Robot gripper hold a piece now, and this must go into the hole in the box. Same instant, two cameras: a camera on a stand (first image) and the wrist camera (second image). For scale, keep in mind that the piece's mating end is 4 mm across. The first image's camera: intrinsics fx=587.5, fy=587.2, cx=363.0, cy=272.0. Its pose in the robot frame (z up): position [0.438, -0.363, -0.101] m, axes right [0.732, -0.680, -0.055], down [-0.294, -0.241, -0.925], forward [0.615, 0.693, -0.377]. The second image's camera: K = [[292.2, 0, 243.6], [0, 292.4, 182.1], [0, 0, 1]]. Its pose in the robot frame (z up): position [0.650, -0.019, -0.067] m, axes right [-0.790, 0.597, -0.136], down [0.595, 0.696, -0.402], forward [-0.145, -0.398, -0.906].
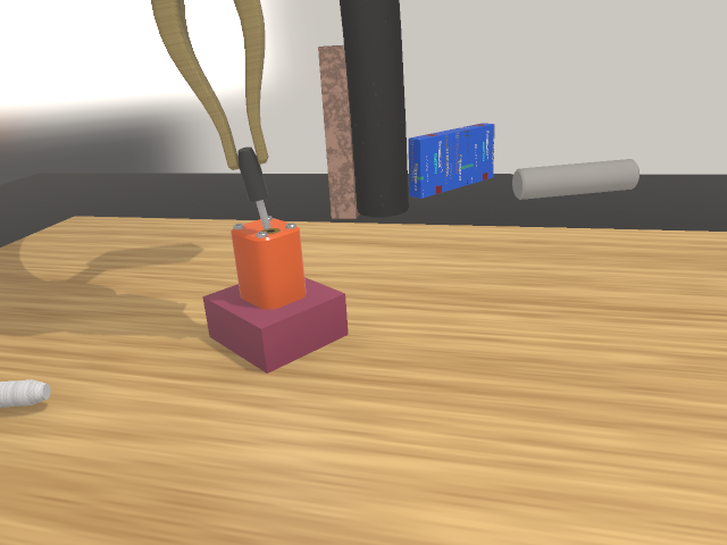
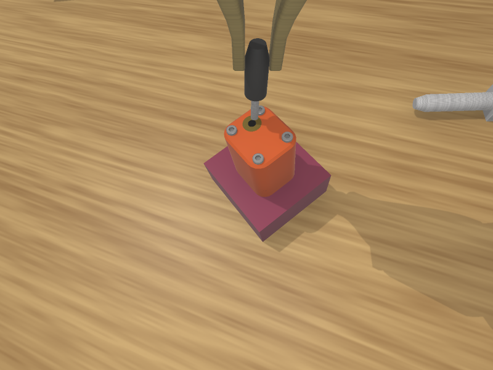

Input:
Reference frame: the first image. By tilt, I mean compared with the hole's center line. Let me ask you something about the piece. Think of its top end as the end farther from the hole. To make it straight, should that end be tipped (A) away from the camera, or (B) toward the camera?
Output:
A
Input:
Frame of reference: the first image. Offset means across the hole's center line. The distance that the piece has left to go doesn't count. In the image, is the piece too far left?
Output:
Yes
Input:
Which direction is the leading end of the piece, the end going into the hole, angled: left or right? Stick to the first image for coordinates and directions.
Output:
right
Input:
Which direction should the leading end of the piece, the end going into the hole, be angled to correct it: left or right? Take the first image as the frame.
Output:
left
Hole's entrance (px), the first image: [270, 231]
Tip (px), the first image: [267, 228]
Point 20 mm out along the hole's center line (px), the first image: [266, 195]
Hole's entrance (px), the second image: [251, 123]
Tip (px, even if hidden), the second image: [254, 118]
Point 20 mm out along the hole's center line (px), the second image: [247, 99]
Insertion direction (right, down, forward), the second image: [0.14, 0.40, 0.91]
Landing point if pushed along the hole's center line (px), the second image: [254, 120]
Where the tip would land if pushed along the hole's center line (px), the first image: [267, 232]
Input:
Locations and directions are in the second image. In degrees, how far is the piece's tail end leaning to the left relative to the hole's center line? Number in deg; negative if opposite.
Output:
-8
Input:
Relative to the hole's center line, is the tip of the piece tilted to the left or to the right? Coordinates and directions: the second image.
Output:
Left
